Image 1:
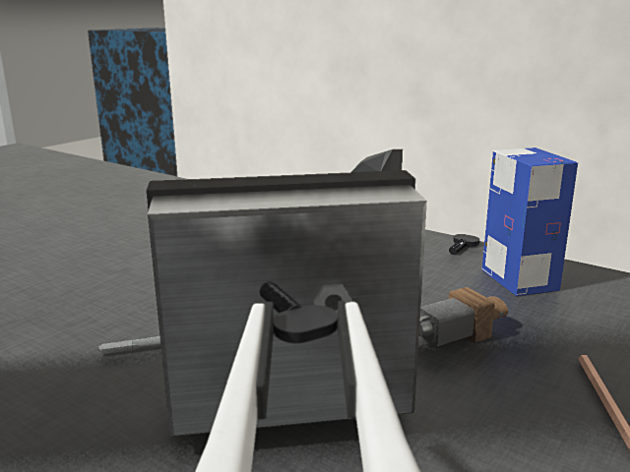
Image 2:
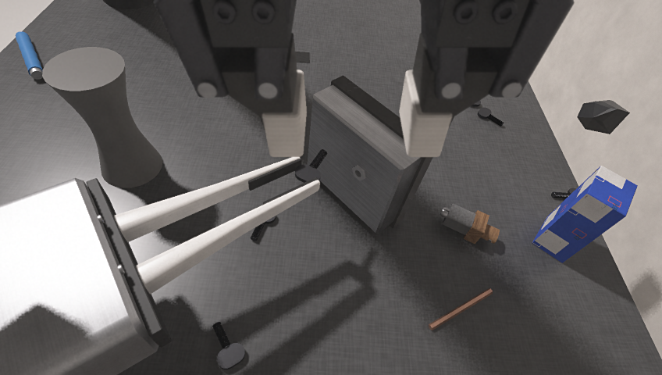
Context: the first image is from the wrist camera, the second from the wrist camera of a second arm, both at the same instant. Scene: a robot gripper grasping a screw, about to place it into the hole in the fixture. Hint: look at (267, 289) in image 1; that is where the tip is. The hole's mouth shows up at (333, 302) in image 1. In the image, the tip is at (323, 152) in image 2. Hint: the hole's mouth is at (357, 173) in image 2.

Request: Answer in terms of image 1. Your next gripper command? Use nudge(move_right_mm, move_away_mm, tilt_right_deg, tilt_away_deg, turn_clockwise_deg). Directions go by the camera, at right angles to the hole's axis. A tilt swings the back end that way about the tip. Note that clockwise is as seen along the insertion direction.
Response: nudge(19.3, 19.3, -20, -6, 0)

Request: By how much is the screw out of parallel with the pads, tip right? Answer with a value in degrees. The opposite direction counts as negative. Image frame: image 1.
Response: -28.1
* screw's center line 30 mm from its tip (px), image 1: (315, 332)
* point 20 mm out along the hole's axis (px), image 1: (344, 330)
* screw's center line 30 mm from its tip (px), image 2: (304, 179)
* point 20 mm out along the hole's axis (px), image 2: (339, 186)
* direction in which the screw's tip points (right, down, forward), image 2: [0.44, -0.69, 0.57]
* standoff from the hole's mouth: 0.0156 m
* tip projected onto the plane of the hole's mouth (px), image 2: (339, 143)
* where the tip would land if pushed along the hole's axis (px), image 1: (263, 270)

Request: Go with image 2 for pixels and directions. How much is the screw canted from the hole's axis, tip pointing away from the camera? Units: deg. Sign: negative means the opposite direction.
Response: +9.5

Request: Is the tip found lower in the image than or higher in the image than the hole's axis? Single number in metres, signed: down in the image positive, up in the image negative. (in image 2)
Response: -0.0273
